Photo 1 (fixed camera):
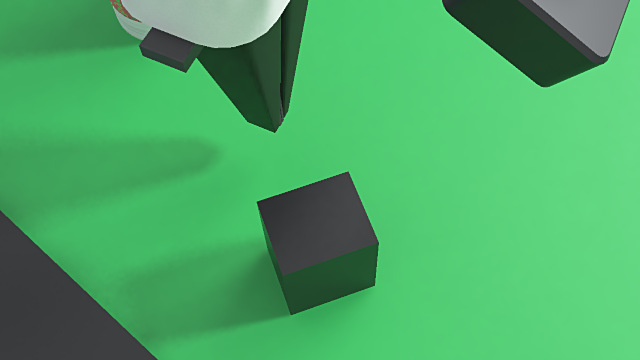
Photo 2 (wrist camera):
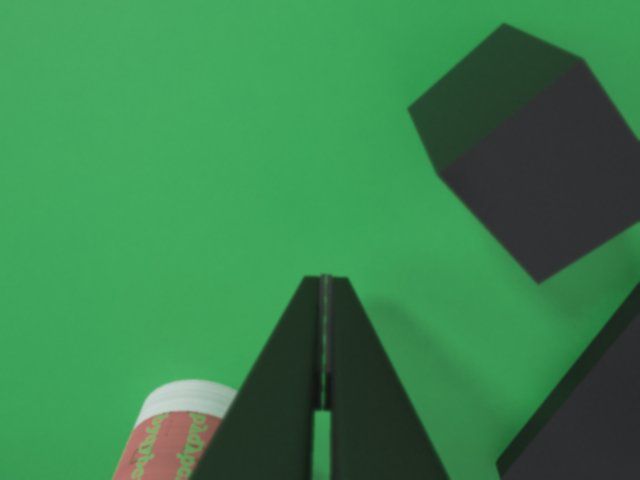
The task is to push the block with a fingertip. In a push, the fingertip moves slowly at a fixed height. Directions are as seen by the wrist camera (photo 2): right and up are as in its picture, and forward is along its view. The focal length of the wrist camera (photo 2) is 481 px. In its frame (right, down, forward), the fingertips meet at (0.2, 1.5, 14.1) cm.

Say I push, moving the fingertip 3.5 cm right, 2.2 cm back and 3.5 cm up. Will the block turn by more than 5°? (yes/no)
yes

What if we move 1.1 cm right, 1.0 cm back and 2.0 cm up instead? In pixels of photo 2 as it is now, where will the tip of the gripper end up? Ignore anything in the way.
(366, 222)

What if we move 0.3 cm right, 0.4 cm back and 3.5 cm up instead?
(335, 170)

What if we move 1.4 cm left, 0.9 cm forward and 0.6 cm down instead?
(280, 307)

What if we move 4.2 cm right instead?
(470, 292)
